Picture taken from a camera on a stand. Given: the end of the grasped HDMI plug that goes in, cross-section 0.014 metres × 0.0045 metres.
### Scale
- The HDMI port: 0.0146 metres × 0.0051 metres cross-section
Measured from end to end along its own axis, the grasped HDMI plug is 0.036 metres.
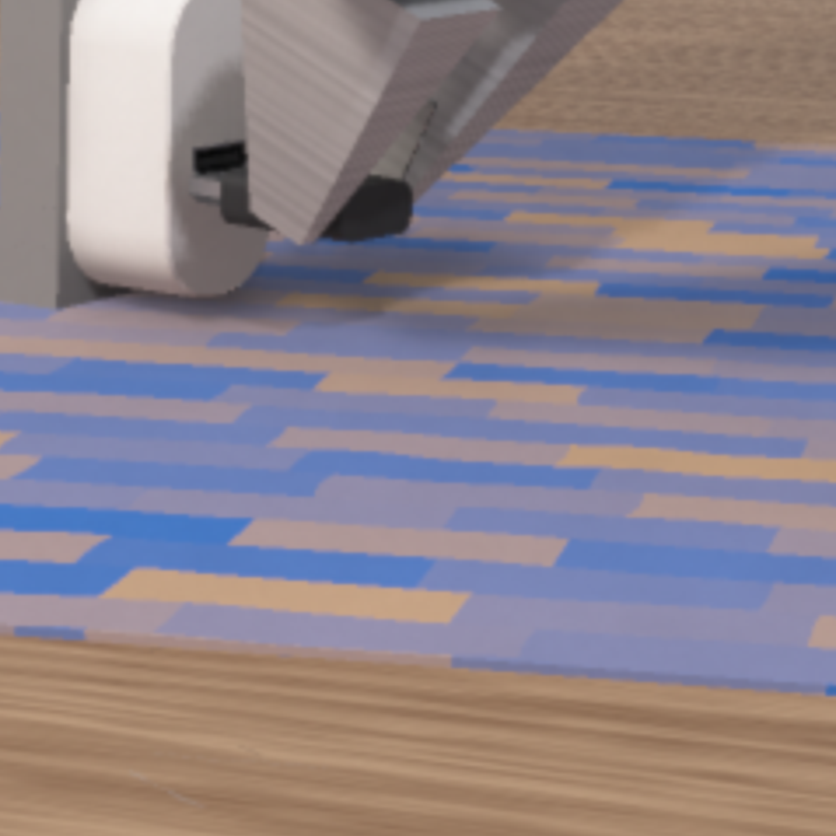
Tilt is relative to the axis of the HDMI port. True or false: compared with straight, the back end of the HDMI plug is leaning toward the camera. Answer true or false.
true
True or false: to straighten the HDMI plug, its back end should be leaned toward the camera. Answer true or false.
false
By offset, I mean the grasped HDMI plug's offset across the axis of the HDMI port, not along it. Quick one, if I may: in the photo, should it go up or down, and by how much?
Up, 4.3 mm
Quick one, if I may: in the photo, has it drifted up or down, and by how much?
Down, 4.3 mm
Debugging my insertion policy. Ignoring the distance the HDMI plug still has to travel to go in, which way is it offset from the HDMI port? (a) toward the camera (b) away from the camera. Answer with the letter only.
a
